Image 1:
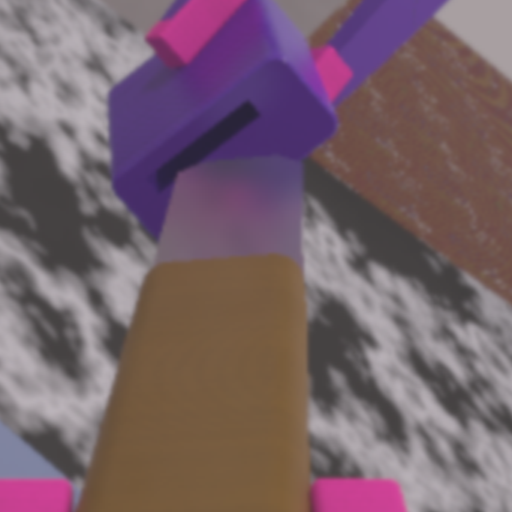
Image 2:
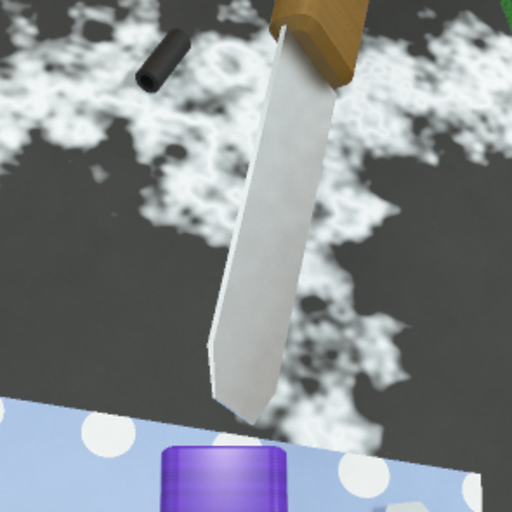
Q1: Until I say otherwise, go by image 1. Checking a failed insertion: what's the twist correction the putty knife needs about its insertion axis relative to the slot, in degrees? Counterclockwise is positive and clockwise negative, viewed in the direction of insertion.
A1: 33°

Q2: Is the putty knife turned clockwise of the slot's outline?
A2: Yes.

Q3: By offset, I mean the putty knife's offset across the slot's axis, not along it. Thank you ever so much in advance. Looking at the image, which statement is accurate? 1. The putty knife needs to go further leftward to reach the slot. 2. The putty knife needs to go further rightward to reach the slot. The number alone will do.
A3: 1

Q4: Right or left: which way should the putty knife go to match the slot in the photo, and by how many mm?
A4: Left, 6 mm

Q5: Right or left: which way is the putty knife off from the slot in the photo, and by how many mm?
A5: Right, 6 mm

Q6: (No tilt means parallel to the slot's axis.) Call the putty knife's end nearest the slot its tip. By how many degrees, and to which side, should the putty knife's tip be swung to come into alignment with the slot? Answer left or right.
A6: 5 degrees, left

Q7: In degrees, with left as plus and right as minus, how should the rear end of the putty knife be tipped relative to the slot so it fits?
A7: -5°

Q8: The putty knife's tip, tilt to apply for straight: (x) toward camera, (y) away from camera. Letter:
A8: x

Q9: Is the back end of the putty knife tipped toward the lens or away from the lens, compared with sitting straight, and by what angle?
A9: Toward the lens, 11°

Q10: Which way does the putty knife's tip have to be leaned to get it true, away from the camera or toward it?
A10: Toward
